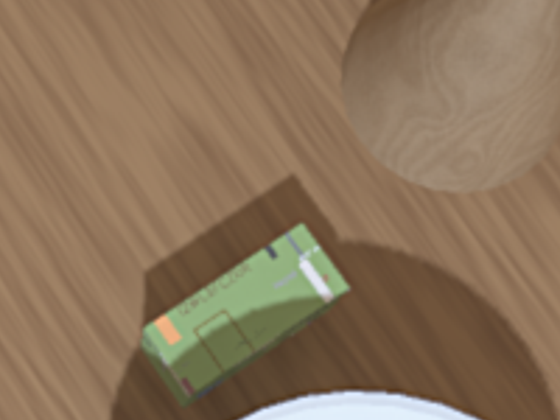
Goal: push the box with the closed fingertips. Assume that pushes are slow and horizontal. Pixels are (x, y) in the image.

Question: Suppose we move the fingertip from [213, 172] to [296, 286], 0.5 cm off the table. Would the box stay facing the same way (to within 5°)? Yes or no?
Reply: No
